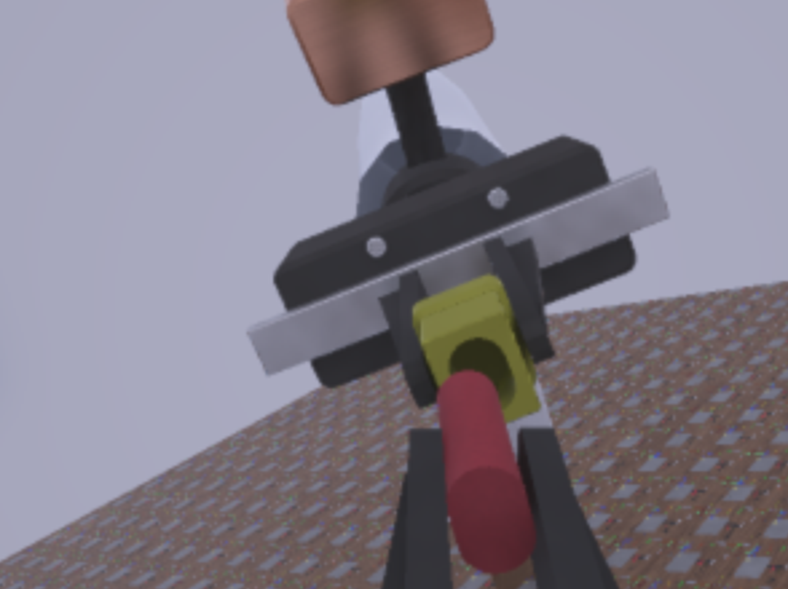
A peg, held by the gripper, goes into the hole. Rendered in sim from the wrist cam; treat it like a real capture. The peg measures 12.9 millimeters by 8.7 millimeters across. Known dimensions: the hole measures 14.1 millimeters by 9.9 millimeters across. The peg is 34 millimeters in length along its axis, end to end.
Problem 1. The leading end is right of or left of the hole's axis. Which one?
Left

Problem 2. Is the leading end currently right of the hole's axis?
No

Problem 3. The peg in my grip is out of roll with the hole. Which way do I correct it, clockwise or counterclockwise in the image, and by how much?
Counterclockwise, by 6°.

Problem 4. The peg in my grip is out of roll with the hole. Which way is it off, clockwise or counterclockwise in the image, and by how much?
Clockwise, by 6°.

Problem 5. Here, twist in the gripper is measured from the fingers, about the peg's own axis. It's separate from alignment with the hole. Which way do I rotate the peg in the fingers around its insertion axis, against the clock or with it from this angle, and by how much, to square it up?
With the clock, 15°

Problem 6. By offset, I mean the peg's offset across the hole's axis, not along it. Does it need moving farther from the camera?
Yes.

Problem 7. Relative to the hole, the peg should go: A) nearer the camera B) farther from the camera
B

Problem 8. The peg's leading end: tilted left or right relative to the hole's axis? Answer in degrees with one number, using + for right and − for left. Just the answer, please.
0
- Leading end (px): (471, 413)
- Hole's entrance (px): (482, 376)
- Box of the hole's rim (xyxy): [448, 337, 515, 415]
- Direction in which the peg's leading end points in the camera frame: [-0.03, -0.24, 0.97]
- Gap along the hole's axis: 24 mm
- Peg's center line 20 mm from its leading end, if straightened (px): (481, 469)
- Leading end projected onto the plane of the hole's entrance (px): (462, 364)
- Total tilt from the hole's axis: 0 degrees
